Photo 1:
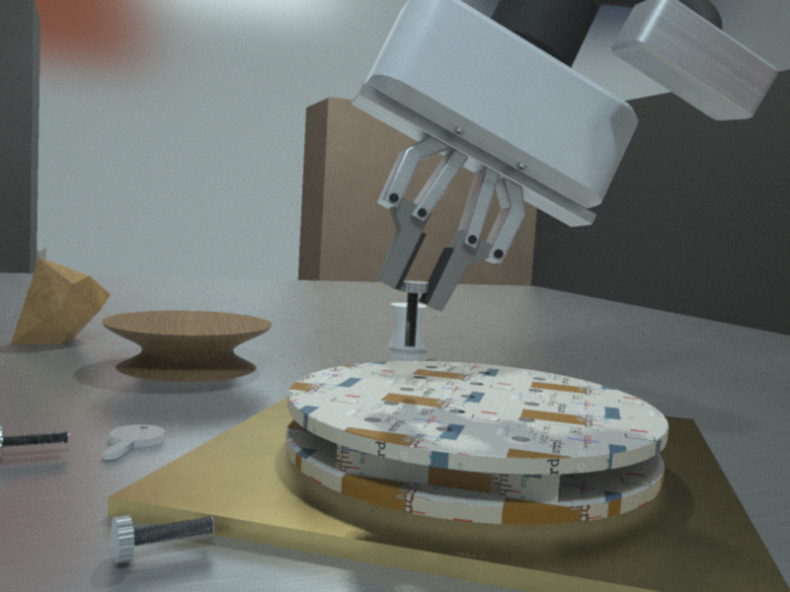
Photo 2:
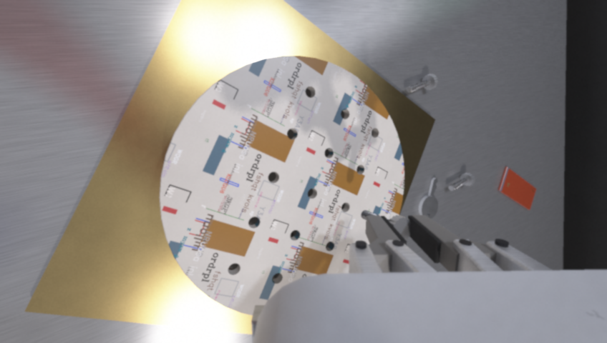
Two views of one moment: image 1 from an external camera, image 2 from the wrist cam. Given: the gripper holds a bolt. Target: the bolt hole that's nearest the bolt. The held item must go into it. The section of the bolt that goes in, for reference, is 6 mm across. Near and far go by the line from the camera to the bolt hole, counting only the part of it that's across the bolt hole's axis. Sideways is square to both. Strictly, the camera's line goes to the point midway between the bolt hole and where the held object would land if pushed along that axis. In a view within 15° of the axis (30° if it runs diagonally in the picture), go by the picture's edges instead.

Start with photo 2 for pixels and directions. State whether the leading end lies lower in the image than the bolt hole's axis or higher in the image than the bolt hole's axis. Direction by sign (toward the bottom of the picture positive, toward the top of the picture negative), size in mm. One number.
-0.6
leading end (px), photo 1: (409, 346)
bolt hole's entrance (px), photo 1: (406, 389)
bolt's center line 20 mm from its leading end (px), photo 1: (412, 305)
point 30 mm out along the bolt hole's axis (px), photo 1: (410, 328)
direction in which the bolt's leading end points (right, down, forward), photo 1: [-0.06, 0.99, 0.09]
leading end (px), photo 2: (364, 214)
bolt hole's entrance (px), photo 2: (345, 207)
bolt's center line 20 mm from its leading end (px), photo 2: (386, 223)
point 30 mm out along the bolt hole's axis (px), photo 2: (373, 219)
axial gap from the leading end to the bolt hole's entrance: 21.2 mm
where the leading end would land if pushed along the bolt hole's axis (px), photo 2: (345, 206)
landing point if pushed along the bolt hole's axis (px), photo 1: (407, 389)

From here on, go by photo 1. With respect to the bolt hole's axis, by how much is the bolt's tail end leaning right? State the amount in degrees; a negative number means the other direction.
0

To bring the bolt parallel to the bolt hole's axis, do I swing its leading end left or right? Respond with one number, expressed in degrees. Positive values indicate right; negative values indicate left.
0
